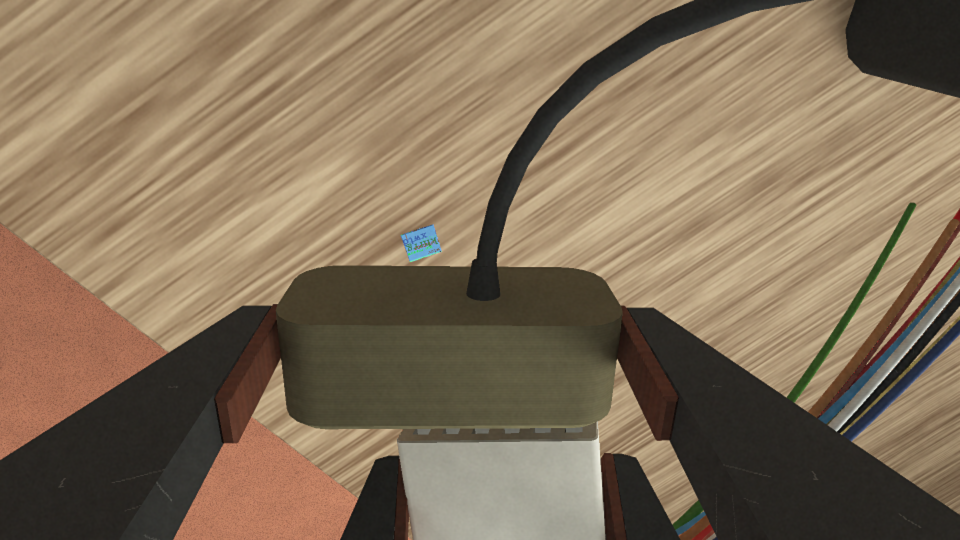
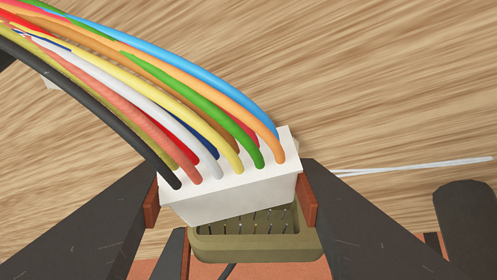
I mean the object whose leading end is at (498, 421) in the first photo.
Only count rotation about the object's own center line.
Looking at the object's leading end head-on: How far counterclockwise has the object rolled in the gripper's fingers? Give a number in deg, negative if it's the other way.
-12

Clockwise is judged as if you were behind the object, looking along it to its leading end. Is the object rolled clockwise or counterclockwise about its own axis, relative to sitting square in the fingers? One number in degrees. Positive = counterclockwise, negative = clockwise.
12

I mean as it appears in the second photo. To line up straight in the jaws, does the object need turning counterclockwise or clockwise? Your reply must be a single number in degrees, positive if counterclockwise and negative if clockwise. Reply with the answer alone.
-12
